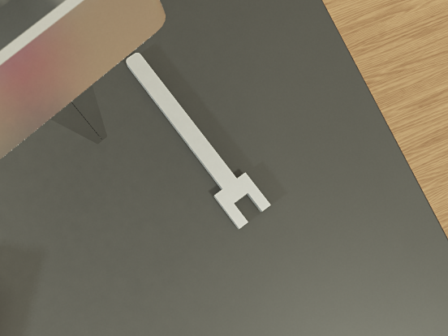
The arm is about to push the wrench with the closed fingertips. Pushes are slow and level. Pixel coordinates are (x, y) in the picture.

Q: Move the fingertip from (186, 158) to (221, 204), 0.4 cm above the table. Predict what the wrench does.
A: It slides along with almost no turn.
